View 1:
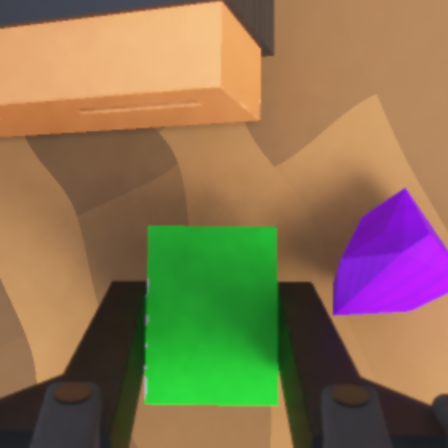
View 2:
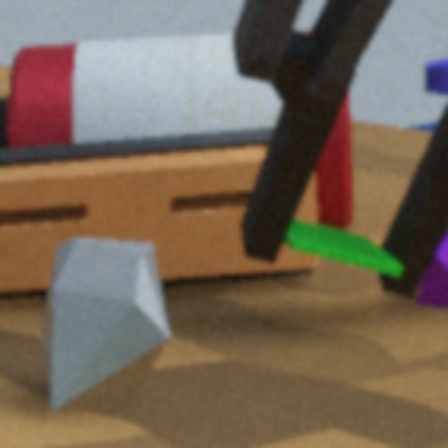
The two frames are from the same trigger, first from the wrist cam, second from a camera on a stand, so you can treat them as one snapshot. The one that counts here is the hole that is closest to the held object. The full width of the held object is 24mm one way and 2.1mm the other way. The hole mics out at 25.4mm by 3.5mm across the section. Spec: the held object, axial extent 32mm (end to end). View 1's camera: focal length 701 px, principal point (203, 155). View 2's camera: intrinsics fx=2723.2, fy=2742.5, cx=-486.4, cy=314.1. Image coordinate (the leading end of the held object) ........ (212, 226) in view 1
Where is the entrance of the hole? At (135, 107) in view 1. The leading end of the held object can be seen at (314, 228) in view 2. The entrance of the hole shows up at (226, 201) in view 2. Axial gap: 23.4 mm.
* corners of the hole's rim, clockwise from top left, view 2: (171, 198), (281, 189), (282, 204), (172, 213)
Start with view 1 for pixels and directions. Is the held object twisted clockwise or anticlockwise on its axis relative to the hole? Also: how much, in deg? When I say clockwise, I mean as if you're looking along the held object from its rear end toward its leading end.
18.8 degrees clockwise
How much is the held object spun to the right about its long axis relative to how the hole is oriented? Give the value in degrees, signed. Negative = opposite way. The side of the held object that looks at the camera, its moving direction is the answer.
18.8
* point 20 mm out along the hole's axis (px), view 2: (242, 217)
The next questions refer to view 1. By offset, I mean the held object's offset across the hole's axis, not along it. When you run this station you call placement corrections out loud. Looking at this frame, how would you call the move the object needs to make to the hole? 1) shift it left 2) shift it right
1
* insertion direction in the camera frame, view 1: [0.02, -0.98, 0.18]
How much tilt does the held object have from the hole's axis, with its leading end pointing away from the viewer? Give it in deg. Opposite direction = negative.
-1.0
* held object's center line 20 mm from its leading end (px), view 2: (334, 247)
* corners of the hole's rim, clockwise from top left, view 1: (74, 109), (193, 100), (199, 105), (83, 113)
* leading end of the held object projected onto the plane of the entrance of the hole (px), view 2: (293, 209)
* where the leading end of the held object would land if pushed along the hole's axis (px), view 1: (214, 105)
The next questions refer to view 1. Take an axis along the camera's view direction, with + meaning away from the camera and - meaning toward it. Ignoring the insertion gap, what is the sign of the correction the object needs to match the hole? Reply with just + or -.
+
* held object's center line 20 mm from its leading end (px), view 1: (211, 335)
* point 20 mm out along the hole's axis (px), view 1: (132, 208)
